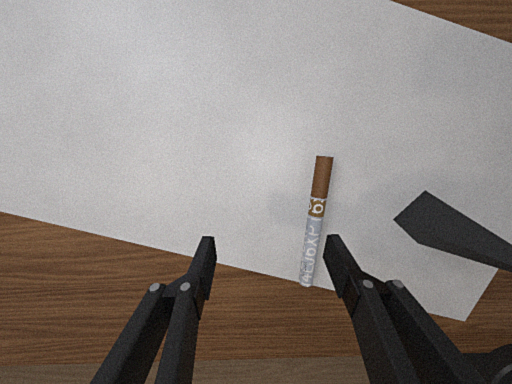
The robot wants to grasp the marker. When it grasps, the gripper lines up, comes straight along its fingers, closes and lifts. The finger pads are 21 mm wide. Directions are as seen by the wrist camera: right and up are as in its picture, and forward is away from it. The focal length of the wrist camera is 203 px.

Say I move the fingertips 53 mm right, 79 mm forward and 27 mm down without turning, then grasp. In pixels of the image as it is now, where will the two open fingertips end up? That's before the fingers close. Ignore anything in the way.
[279, 252] and [349, 251]

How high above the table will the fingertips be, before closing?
8 mm

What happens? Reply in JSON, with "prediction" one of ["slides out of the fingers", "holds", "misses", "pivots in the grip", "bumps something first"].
{"prediction": "holds"}
